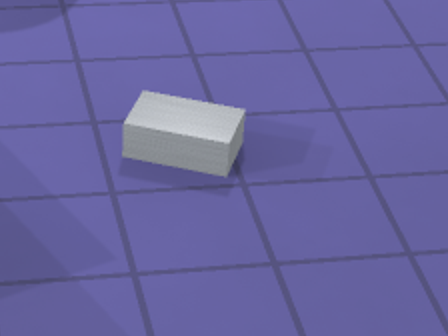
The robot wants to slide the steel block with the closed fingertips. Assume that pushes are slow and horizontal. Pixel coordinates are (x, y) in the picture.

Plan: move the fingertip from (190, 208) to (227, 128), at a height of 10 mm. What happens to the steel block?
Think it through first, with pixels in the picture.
In the picture, it goes mostly up.
The center of mass is at (184, 133).
The push's line passes right of the center of mass.
Pushing up, right of the center of mass, turns it counterclockwise.
Answer: It slides, and turns counterclockwise by about 45° (seen from above).
